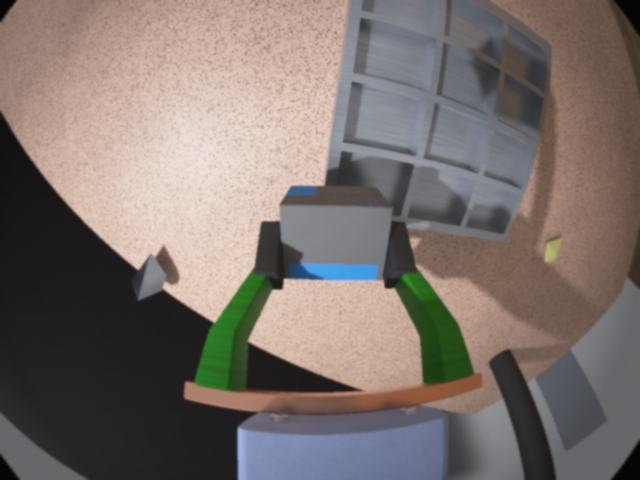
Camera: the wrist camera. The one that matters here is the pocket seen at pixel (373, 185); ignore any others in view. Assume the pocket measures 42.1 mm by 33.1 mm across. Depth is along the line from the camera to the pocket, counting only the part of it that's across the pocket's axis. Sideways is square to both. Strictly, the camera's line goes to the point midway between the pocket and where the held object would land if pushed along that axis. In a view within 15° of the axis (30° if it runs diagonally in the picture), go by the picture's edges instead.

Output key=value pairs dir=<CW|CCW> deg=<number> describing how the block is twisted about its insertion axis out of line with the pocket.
dir=CCW deg=7
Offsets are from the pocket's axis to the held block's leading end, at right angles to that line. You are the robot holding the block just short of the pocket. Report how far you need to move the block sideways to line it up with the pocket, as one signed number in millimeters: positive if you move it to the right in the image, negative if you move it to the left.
+26.0 mm
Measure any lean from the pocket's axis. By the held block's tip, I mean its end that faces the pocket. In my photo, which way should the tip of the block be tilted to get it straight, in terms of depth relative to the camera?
Toward the camera
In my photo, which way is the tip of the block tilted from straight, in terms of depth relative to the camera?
Away from the camera
